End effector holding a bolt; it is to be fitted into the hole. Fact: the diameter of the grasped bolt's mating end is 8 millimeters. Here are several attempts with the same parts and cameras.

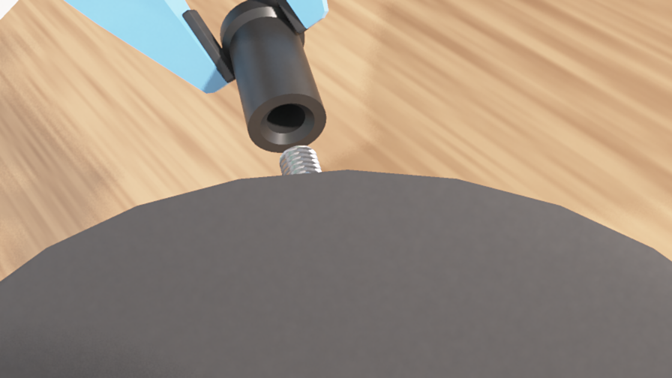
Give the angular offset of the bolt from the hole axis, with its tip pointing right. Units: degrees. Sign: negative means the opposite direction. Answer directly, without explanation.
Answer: 0

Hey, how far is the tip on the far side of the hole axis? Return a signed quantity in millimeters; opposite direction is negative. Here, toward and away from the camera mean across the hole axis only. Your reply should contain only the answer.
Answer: 0.0

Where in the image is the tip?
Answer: (297, 158)

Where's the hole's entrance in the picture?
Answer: (287, 124)

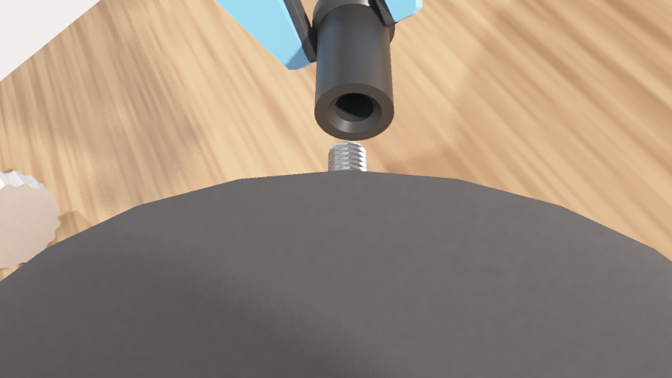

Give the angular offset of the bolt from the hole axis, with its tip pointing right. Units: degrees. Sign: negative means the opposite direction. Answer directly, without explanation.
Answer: 0

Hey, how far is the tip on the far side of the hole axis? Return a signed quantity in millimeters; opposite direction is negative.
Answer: 0.6

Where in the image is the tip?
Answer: (347, 153)

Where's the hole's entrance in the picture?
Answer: (354, 113)

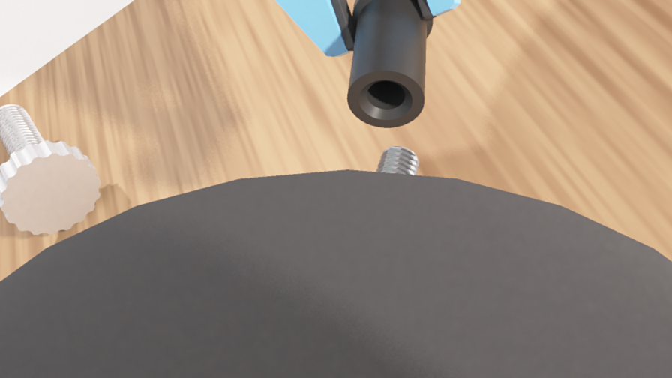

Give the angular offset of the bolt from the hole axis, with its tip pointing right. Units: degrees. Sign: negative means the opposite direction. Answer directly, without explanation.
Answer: 10

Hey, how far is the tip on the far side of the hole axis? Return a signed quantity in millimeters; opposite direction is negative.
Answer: -0.2

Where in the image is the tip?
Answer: (400, 159)

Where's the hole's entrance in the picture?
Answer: (385, 100)

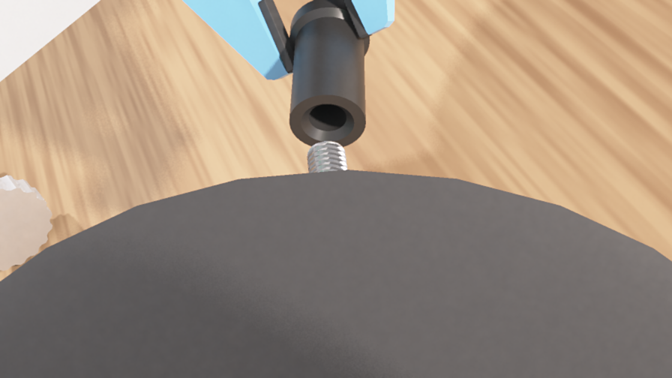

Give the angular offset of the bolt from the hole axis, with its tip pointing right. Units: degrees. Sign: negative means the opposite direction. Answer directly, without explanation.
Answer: -6

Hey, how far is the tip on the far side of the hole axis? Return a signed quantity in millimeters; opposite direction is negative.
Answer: -5.0

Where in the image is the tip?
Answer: (326, 153)

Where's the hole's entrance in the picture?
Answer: (327, 123)

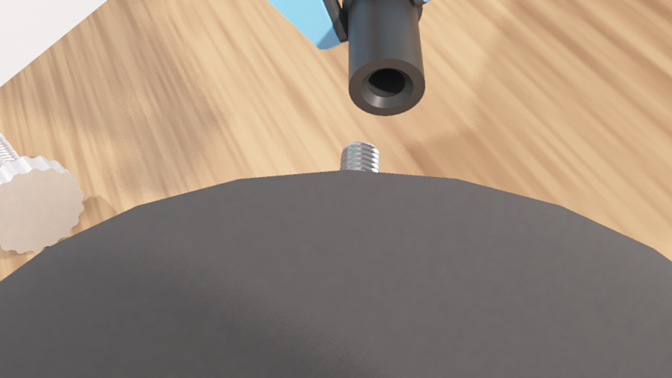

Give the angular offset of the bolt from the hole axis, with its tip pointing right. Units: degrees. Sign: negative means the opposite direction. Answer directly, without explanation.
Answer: 4

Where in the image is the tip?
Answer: (360, 153)

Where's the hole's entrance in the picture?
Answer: (386, 88)

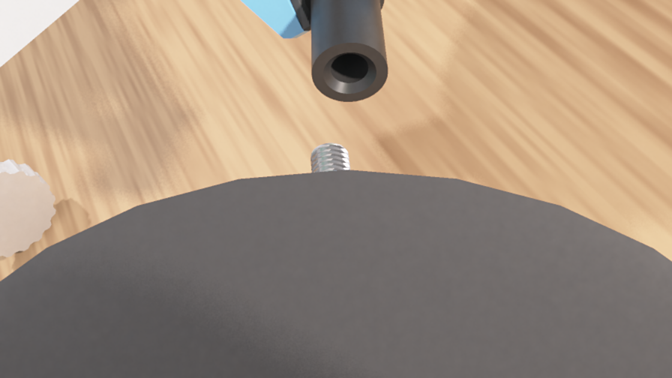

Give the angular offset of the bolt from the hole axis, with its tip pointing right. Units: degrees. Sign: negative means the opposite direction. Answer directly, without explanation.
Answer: -3

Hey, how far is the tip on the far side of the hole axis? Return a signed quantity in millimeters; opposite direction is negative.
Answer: 2.6

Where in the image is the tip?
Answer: (329, 155)

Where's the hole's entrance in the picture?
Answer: (349, 73)
